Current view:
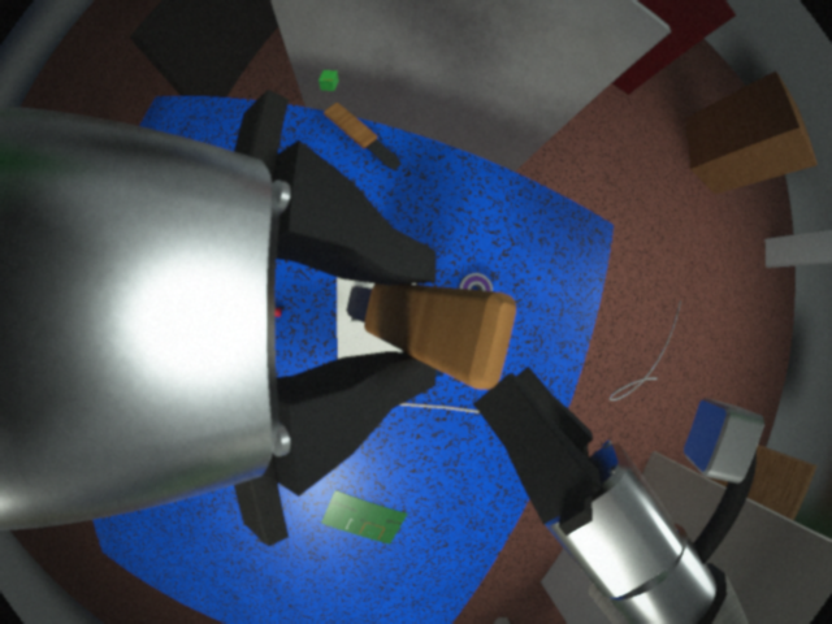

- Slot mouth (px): [355, 303]
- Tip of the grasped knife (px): [349, 300]
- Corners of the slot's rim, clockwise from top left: [350, 285], [361, 285], [361, 320], [350, 320]
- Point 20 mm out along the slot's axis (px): [352, 302]
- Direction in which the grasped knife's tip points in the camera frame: [-0.47, -0.13, 0.87]
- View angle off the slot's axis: 5 degrees
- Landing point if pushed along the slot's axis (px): [349, 300]
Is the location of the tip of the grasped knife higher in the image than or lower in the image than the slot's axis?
Higher
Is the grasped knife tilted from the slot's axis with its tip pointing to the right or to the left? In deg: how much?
21 degrees left
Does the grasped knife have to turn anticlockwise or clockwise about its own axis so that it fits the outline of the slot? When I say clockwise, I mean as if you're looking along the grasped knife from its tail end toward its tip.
Anticlockwise
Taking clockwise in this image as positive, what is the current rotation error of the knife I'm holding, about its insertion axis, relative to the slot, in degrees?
+13°
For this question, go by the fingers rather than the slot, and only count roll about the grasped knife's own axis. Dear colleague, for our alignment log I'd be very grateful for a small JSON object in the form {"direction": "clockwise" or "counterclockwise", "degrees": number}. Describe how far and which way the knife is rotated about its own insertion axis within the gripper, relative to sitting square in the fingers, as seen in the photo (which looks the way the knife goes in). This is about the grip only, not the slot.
{"direction": "clockwise", "degrees": 11}
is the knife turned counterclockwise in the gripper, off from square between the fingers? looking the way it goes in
no
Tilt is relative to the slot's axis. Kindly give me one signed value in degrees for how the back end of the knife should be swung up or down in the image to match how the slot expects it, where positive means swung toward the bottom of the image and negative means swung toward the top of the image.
-6°
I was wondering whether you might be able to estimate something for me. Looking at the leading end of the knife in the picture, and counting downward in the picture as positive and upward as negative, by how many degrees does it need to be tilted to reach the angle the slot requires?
+6°
